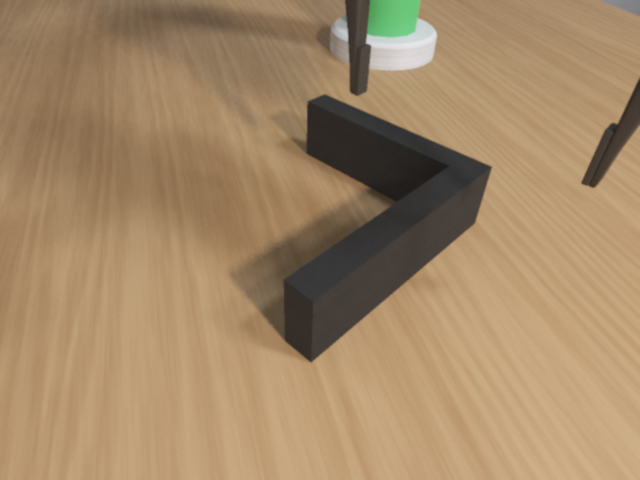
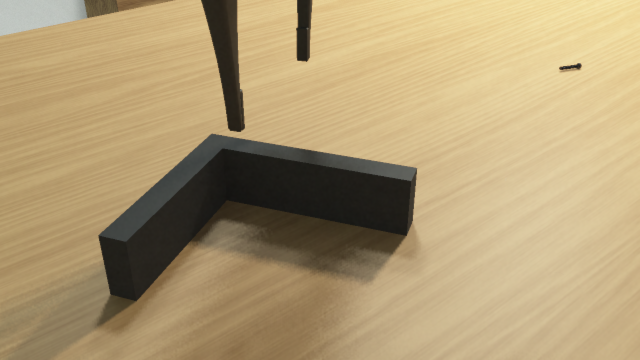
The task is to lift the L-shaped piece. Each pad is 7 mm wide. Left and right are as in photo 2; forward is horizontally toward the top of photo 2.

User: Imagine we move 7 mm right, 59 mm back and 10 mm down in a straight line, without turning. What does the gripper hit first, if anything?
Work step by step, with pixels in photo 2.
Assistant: Path of the gripper's tip: (273, 91) to (281, 162)
Height above the table: 65 mm to 55 mm
Nothing is in the way.
Answer: Nothing
